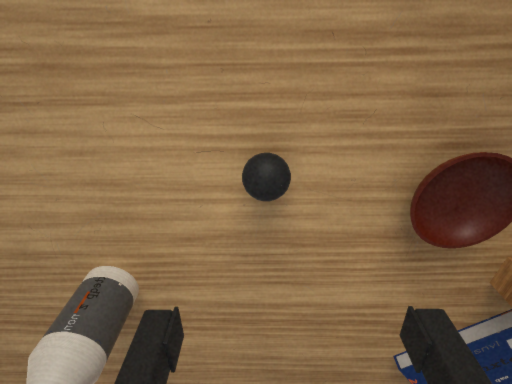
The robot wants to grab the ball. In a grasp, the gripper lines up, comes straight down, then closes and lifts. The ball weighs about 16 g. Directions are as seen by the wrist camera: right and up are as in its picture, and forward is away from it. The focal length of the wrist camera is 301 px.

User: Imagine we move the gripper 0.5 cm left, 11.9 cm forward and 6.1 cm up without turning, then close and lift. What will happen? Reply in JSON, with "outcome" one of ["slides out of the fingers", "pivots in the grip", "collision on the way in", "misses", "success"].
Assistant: {"outcome": "success"}

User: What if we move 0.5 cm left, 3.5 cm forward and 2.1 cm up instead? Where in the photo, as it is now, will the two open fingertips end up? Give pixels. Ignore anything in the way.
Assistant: (188, 250) and (359, 249)

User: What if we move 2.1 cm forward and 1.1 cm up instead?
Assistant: (192, 276) and (380, 275)

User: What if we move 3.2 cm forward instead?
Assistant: (197, 293) and (370, 292)

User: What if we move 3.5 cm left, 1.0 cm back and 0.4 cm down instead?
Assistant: (76, 344) and (316, 344)

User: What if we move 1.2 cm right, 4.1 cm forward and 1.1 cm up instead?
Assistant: (224, 267) and (388, 266)

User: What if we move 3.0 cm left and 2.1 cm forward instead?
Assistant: (126, 301) and (313, 300)

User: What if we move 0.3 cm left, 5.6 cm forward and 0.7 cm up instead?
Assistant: (200, 266) and (349, 265)
